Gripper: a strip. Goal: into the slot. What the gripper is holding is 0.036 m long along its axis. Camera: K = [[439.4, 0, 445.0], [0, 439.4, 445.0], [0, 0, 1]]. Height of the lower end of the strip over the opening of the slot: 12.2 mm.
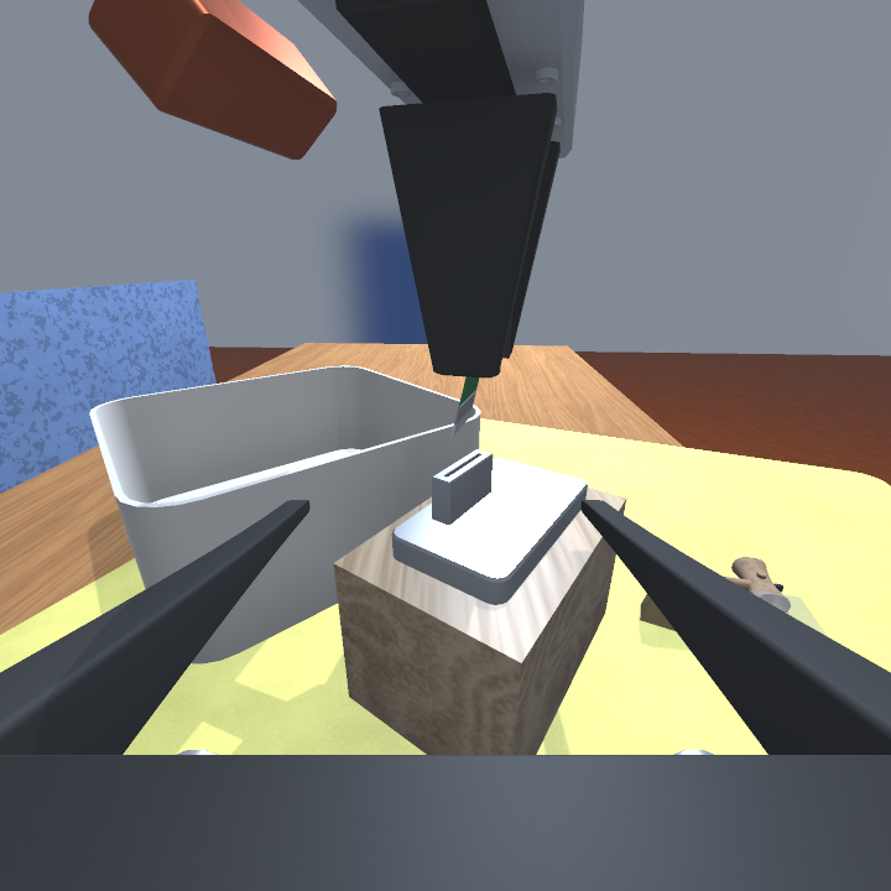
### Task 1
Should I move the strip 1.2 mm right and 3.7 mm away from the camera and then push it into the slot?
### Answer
Not yet. That move goes the wrong way. Swing the strip's top 12° left and 2° away from the camera, pivoting on its bottom. Twist it 17° clockwise, as seen from its top. Move the strip 1.2 mm right and 3.7 mm towards the camera. Then guide it straight in.
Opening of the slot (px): (464, 464)
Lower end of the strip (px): (461, 425)
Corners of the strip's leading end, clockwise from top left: (468, 416), (469, 417), (453, 436), (451, 435)
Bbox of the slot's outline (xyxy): [444, 453, 481, 476]
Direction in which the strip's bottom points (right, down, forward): [-0.21, 0.88, 0.42]
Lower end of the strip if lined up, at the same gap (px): (464, 429)
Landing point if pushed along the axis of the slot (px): (460, 459)
